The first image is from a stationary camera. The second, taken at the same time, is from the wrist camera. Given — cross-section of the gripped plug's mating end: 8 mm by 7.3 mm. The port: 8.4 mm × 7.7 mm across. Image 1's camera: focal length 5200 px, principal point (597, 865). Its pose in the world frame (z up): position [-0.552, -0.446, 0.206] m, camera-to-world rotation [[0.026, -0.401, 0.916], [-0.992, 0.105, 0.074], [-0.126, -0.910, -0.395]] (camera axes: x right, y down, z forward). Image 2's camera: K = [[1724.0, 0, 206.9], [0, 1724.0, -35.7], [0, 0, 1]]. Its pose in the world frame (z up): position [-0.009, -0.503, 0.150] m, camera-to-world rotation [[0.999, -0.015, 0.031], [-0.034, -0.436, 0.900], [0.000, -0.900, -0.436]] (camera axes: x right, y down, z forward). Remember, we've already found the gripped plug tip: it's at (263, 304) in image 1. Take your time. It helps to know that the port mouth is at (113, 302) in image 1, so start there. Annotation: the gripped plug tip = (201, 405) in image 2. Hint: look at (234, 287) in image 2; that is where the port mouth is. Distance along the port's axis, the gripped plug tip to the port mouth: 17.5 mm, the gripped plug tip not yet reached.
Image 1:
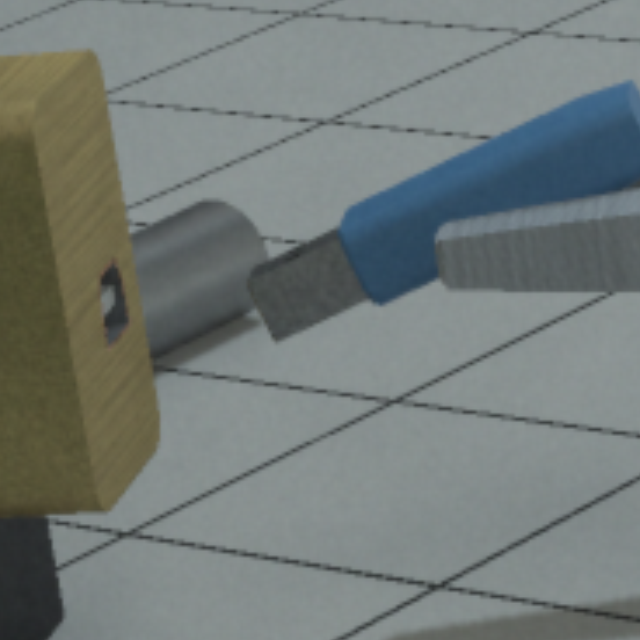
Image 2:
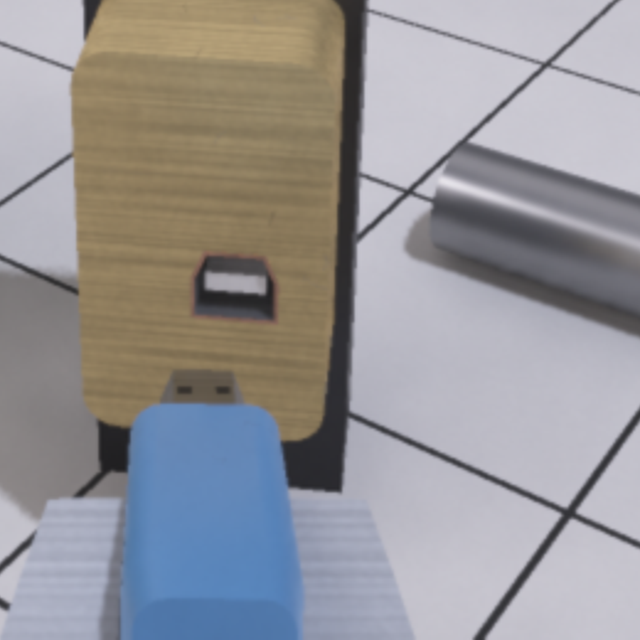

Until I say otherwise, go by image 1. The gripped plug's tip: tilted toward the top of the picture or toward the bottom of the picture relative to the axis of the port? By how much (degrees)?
21 degrees down
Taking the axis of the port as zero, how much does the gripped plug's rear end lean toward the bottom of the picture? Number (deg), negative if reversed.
-21
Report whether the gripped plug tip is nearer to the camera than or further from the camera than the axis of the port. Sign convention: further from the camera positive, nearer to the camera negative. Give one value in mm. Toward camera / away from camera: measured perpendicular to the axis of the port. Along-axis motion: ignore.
-1
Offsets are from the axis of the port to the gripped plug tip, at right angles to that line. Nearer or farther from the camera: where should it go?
farther
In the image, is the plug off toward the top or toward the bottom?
Bottom
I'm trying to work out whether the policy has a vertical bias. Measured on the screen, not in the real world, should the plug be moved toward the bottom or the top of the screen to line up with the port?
Top
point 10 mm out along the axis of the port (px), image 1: (199, 296)
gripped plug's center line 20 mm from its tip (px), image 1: (425, 227)
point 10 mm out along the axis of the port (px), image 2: (222, 348)
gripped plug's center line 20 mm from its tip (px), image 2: (206, 493)
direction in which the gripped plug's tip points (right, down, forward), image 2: [-0.02, -0.11, 0.99]
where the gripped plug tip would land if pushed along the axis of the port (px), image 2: (224, 295)
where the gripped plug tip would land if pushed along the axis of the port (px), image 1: (111, 314)
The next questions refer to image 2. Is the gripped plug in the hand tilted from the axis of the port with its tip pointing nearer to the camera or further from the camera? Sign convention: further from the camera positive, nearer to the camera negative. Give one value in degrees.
21
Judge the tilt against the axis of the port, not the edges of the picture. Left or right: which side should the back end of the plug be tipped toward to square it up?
Left
